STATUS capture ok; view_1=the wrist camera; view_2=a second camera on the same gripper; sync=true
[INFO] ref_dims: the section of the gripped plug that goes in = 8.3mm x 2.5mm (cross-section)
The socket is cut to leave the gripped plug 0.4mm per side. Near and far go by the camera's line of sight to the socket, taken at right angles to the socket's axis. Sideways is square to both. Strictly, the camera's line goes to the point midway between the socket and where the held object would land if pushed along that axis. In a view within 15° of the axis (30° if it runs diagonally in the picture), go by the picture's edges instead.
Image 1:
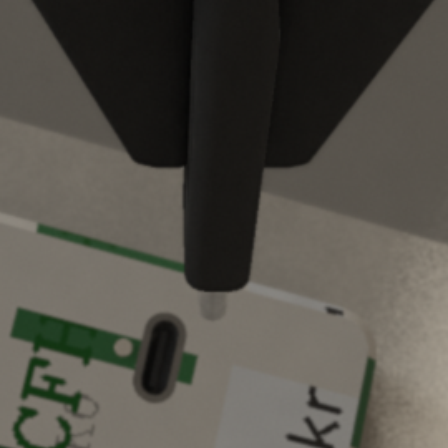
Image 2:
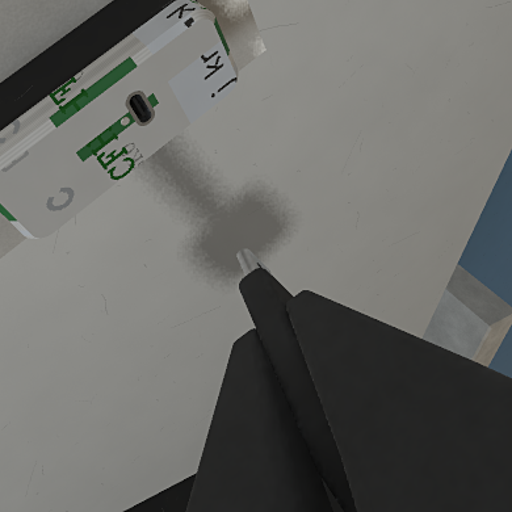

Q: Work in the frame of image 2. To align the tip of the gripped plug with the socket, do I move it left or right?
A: Right
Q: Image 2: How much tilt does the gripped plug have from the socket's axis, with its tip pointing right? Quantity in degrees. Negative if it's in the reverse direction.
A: 11
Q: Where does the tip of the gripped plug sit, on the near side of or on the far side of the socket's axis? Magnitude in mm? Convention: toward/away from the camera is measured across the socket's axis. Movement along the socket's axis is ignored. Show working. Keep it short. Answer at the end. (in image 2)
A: Image 2: tip at x=253, y=263, socket at x=140, y=108
Image 1: tip at x=211, y=281, socket at x=159, y=357
Let g be the gap along the axis, d the offset away from image 2's camera, and s the offset to the right in image 2
s ≈ -4.1 mm
In image 2 it looks 32.3 mm out along the axis: 0.7 g + 0.71 d + 0.01 s = 32.3
In image 1 it looks 7.8 mm out along the axis: 0.28 g - 0.74 d + 0.61 s = 7.8
Solving: g = 43.6 mm, d = 2.6 mm
Final answer: Far side, 2.6 mm
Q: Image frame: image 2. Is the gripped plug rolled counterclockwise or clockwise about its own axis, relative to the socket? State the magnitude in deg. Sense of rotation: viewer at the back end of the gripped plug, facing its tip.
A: Counterclockwise, 11 deg
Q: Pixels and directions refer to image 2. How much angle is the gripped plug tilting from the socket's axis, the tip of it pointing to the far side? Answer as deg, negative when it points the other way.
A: 18
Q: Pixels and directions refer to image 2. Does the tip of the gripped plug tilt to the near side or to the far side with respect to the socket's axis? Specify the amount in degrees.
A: Far side, 18 deg
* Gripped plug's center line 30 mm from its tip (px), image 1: x=232, y=51
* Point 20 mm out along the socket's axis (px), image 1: x=198, y=320
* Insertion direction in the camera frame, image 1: [-0.19, 0.19, 0.96]
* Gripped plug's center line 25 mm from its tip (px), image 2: x=315, y=390
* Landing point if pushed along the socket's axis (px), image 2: x=132, y=126
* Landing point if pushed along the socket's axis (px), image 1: x=122, y=373
